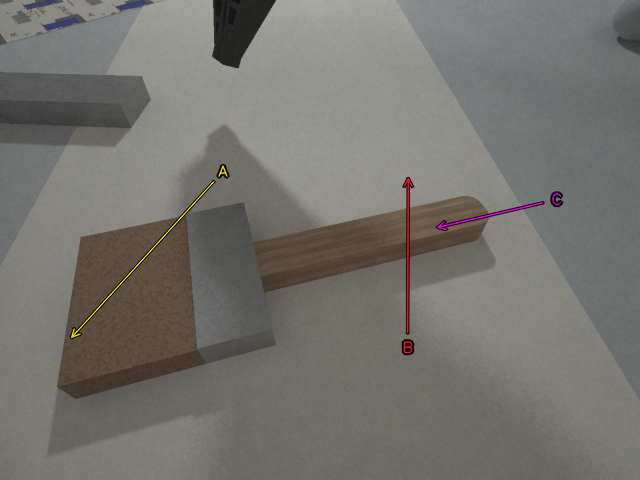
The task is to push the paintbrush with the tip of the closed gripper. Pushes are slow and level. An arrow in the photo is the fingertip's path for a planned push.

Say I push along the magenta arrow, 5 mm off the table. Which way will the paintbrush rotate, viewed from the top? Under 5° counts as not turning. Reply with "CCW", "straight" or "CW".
straight

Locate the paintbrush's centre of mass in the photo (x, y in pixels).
[242, 270]
